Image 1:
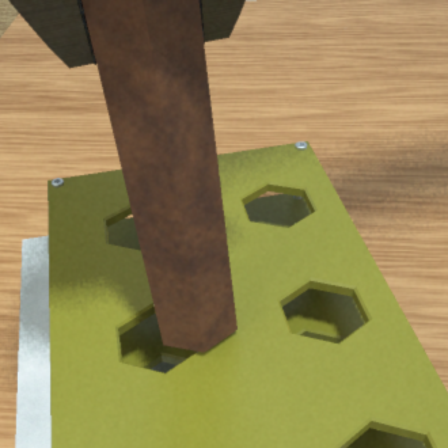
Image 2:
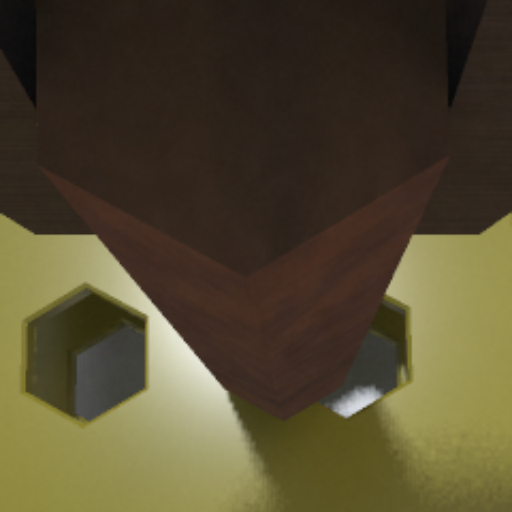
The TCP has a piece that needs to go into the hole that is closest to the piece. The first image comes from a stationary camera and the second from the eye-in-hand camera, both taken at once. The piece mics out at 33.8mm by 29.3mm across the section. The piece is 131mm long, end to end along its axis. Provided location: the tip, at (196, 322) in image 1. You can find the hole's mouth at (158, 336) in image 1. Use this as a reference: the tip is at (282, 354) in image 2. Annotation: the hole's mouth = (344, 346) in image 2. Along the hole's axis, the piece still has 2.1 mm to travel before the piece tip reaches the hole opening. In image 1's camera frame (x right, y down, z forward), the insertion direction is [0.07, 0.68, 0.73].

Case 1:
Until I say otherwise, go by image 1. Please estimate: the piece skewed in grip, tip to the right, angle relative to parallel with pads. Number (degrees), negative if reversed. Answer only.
0
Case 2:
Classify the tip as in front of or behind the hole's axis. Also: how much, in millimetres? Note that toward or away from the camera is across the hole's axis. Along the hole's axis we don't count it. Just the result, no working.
behind, 3.0 mm
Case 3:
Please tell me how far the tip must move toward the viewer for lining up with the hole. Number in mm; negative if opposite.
3.0
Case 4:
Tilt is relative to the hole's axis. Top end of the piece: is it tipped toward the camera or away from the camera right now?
away
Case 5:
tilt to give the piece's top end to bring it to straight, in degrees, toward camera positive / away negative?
+4°
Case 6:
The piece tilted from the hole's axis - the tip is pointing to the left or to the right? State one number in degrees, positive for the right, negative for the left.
4
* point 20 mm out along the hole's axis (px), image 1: (153, 300)
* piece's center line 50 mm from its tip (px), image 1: (178, 217)
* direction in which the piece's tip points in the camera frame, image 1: [0.14, 0.72, 0.69]
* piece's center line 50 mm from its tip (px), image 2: (276, 307)
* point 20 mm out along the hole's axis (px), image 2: (345, 324)
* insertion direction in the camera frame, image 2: [0.06, 0.11, 0.99]
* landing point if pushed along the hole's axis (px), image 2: (282, 356)
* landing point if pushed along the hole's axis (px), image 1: (197, 326)
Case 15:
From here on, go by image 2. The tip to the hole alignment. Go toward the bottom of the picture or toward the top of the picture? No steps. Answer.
up
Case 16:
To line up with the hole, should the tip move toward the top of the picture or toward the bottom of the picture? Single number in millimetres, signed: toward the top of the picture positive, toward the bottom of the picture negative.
2.3
